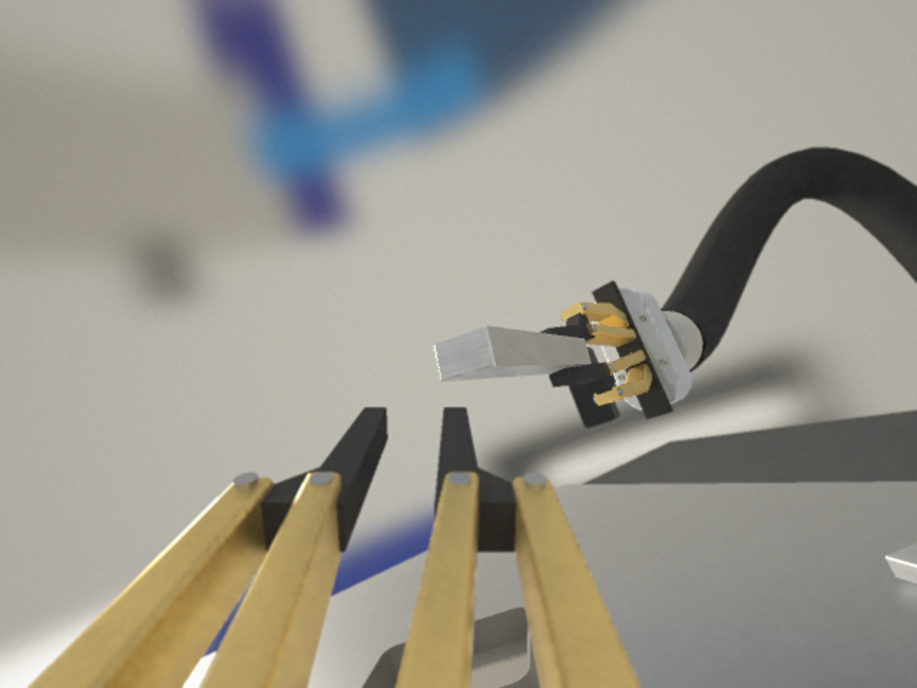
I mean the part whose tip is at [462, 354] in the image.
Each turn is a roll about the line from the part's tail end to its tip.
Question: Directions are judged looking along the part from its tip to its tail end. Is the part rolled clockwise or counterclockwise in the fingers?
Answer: clockwise
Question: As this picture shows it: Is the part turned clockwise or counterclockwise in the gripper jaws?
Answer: clockwise
